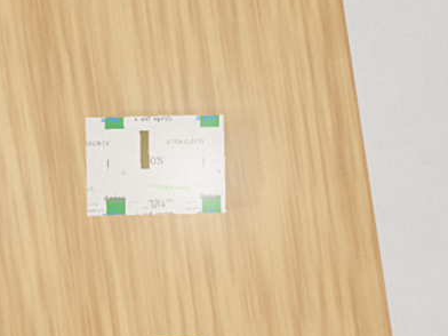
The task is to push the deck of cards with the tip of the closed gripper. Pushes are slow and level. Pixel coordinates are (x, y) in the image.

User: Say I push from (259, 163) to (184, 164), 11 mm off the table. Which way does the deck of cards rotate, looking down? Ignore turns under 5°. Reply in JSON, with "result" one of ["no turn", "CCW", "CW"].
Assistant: {"result": "no turn"}
